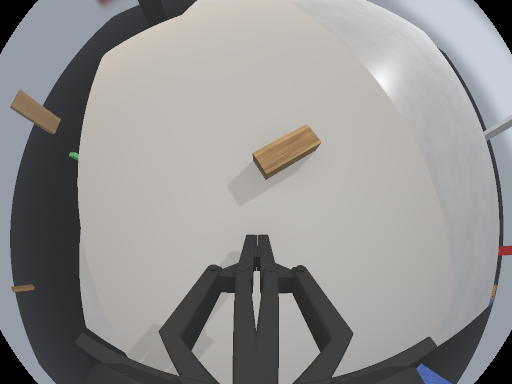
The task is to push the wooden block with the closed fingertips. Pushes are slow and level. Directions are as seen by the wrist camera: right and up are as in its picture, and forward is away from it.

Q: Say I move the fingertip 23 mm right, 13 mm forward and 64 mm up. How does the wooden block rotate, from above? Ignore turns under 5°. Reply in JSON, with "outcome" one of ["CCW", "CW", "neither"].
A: {"outcome": "CW"}

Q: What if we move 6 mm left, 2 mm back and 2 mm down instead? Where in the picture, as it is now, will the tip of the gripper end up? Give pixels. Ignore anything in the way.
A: [249, 244]
